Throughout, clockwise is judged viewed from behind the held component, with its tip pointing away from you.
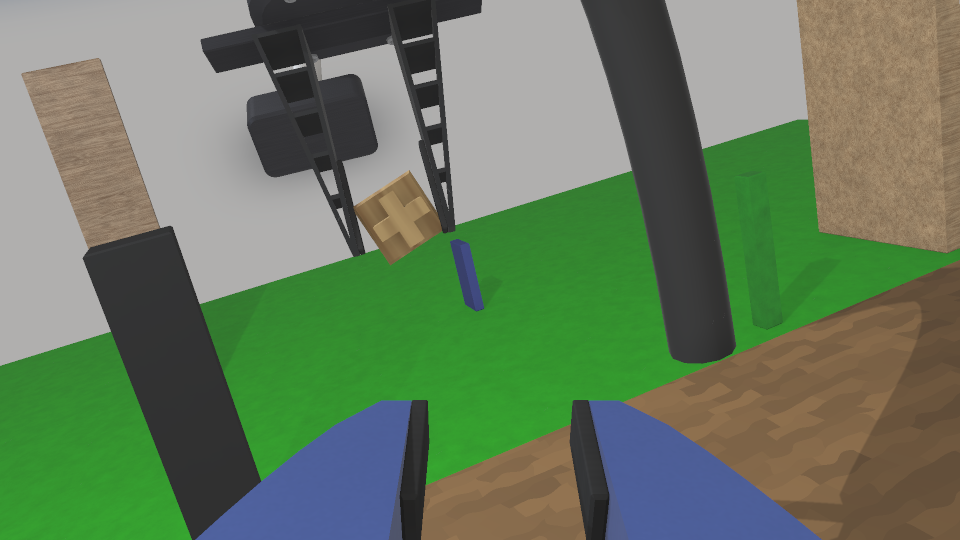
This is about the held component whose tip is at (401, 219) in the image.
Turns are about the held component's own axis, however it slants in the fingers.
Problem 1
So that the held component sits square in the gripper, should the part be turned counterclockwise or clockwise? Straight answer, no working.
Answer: Counterclockwise
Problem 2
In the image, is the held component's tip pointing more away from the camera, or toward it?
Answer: Toward
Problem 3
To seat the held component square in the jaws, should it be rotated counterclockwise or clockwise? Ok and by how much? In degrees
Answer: 19° counterclockwise
